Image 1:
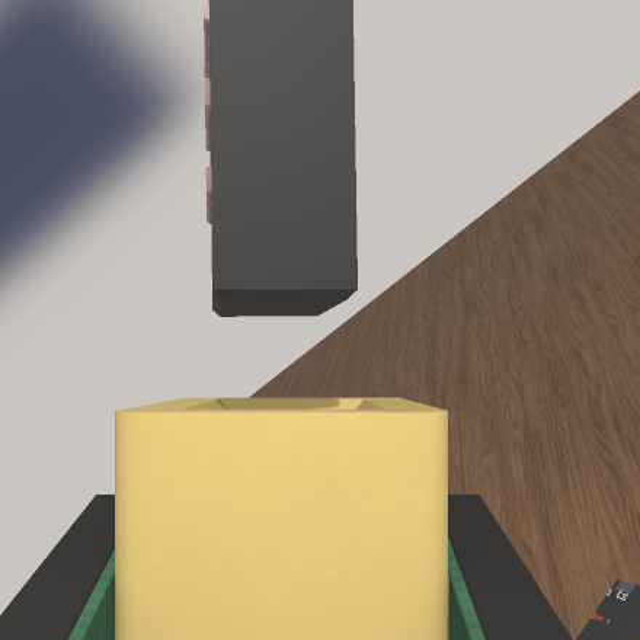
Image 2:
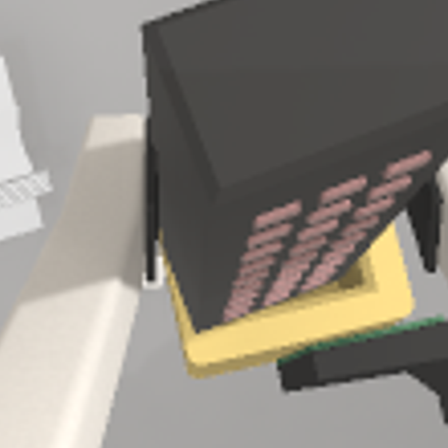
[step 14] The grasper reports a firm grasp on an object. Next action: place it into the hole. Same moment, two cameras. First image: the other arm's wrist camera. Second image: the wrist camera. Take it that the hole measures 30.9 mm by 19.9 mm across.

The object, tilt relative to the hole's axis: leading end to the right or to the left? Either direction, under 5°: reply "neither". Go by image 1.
neither
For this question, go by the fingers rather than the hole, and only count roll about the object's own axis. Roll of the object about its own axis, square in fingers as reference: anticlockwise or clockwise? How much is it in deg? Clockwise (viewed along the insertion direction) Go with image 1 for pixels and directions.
Anticlockwise, 19.2°
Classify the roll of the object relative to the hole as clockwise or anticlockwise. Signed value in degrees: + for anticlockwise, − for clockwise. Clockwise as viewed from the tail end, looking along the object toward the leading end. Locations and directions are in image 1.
8.0
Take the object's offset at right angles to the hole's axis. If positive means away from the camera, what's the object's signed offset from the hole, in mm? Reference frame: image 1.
+8.6 mm
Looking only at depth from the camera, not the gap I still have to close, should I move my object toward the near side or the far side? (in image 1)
Toward the near side.
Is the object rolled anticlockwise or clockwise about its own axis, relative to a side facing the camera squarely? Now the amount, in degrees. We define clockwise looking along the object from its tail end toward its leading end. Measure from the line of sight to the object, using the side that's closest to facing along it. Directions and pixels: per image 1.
Anticlockwise, 5.3°
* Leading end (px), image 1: (276, 309)
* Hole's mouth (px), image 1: (288, 403)
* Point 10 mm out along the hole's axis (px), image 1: (288, 332)
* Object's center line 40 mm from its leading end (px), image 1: (272, 49)
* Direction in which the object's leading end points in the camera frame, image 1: [0.02, 1.00, -0.01]
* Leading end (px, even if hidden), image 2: (250, 262)
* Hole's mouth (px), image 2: (284, 255)
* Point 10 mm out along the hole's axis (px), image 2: (288, 246)
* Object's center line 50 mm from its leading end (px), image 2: (267, 215)
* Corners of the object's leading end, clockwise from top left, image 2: (169, 248), (300, 199), (331, 276), (199, 327)
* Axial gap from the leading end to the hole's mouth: 14.1 mm
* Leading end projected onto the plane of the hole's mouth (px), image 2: (246, 273)
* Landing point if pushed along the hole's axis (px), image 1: (276, 401)
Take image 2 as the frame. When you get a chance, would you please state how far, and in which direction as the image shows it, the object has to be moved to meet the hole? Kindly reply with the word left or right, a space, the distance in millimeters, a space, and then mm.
right 7.9 mm
